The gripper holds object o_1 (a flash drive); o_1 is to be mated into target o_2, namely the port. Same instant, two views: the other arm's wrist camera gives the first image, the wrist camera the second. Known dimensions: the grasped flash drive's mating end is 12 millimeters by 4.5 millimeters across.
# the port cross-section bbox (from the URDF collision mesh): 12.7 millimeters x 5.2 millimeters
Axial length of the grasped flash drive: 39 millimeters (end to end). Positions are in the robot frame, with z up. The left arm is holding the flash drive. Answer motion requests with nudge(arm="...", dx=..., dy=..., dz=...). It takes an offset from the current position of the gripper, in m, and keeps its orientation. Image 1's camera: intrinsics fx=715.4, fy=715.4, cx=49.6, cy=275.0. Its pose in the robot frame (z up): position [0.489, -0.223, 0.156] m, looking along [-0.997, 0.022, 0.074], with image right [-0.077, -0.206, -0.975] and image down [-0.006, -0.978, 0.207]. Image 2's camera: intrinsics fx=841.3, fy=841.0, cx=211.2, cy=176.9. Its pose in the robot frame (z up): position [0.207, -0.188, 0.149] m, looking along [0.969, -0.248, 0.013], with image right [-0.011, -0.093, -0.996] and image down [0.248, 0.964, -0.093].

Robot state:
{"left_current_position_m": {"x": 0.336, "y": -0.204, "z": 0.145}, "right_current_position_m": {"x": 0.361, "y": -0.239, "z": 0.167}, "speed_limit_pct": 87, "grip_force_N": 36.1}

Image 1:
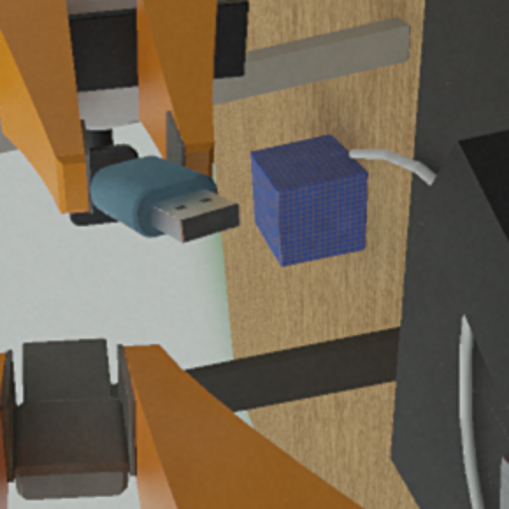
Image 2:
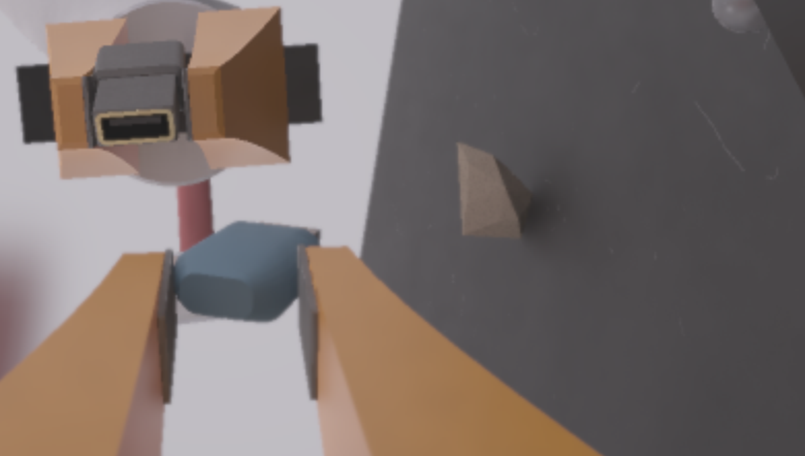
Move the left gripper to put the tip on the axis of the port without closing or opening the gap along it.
nudge(arm="left", dx=-0.012, dy=-0.008, dz=0.029)
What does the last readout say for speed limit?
87%
